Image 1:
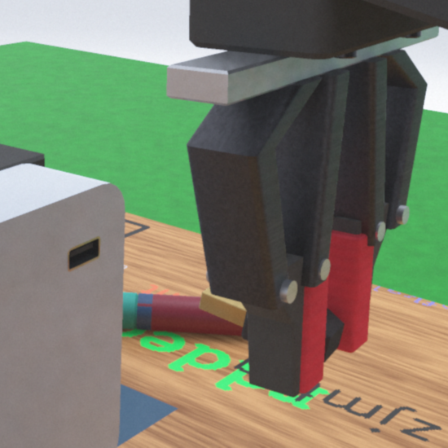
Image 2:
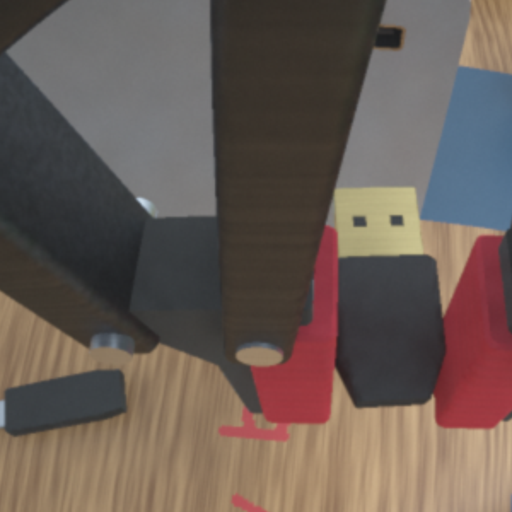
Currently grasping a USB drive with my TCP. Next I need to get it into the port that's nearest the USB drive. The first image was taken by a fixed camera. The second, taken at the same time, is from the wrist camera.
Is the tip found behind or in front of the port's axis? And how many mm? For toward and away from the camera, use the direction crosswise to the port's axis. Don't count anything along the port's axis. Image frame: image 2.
0 mm
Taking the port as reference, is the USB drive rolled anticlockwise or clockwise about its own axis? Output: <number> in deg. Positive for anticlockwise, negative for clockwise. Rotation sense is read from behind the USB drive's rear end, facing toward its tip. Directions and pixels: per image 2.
0
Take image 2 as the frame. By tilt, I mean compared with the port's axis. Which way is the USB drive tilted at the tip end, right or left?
Left
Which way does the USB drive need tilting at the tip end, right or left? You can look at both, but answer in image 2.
Right
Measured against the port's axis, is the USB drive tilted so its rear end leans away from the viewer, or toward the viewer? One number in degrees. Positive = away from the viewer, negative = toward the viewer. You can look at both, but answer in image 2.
9
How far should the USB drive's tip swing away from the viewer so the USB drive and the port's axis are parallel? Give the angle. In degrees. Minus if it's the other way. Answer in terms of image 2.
9
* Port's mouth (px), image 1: (84,253)
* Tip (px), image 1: (211,291)
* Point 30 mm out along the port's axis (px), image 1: (180,282)
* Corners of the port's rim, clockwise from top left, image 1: (68,251), (99,237), (98,256), (68,270)
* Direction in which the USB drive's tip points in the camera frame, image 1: [-0.84, -0.30, 0.45]
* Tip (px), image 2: (373,193)
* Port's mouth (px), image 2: (367,36)
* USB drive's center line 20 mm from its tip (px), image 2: (385,320)
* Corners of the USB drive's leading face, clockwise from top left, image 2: (333,187), (415,185), (410,199), (332,201)
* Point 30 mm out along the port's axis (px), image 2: (371,150)
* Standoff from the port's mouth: 39 mm
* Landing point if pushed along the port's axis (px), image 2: (367,36)
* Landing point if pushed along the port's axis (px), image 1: (84,254)
